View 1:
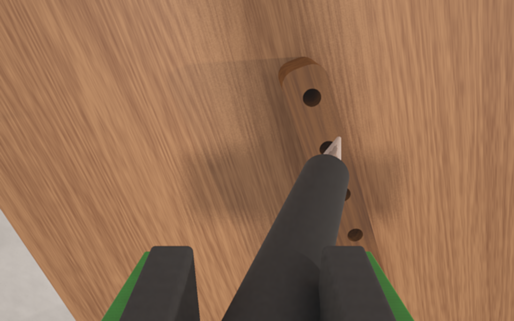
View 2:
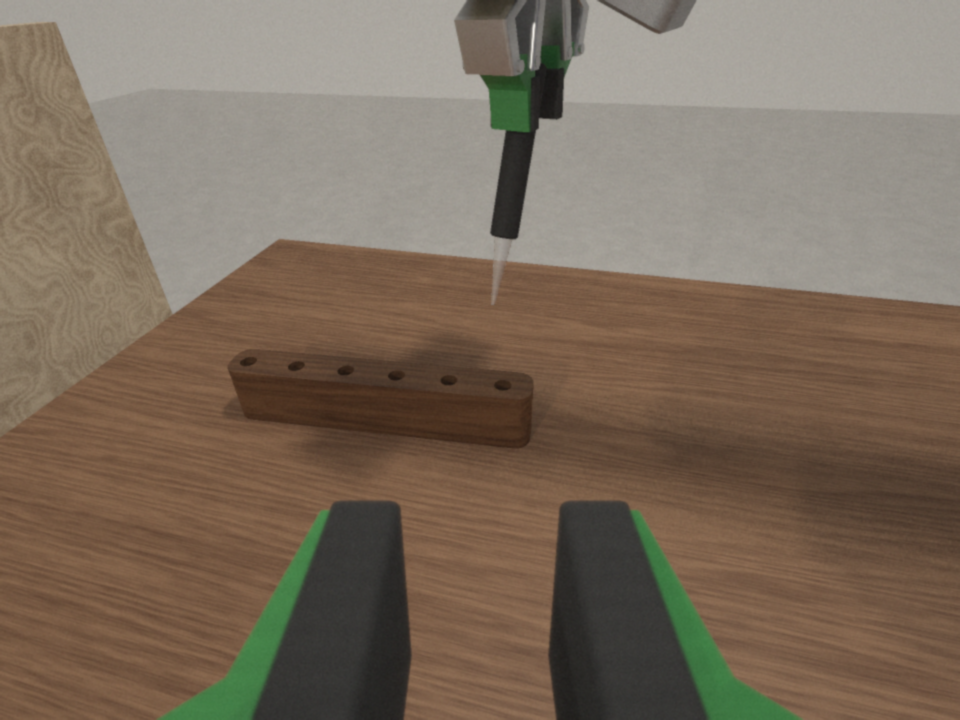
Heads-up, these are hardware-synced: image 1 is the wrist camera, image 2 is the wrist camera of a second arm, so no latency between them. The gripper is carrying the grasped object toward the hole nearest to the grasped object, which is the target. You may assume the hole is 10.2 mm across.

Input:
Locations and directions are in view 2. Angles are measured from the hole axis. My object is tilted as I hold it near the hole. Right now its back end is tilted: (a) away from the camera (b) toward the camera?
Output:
a

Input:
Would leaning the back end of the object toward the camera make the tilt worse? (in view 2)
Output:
No

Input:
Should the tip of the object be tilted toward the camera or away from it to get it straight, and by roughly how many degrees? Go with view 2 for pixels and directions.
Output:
Away from the camera, 17°

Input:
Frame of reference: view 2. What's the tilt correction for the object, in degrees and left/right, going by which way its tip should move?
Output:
9° right

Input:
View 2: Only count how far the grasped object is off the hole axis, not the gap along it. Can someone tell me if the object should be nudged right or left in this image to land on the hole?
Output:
It should be nudged right.

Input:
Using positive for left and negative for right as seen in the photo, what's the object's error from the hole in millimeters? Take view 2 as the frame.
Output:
+5.6 mm
